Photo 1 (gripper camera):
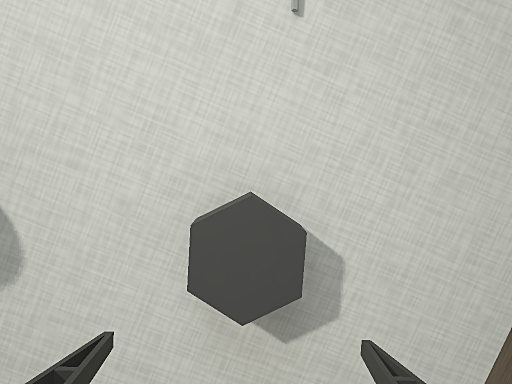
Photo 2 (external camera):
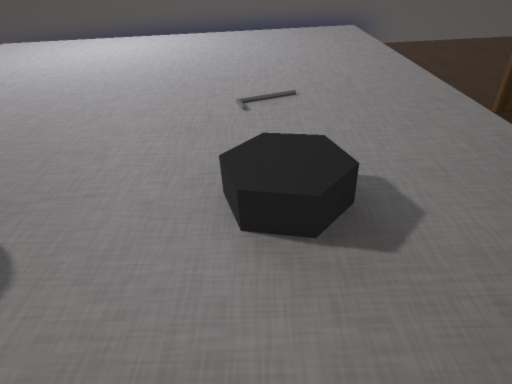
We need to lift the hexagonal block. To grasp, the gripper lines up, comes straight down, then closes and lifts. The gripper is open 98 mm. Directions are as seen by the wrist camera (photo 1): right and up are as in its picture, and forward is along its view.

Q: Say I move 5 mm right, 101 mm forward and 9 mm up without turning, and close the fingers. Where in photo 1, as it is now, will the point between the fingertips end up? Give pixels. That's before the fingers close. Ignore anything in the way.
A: [253, 269]

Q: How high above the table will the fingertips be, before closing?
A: 34 mm

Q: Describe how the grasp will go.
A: The fingers miss it, and close on air.

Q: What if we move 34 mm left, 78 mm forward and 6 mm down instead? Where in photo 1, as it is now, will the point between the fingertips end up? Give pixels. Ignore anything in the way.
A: [188, 302]

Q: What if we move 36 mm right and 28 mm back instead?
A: [344, 378]

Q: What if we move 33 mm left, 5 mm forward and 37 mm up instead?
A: [158, 247]

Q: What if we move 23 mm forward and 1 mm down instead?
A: [240, 325]

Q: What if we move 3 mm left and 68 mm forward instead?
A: [238, 296]

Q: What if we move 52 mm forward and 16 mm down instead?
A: [242, 335]

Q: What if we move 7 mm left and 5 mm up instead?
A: [220, 330]

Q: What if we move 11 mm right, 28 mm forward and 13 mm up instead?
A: [265, 291]
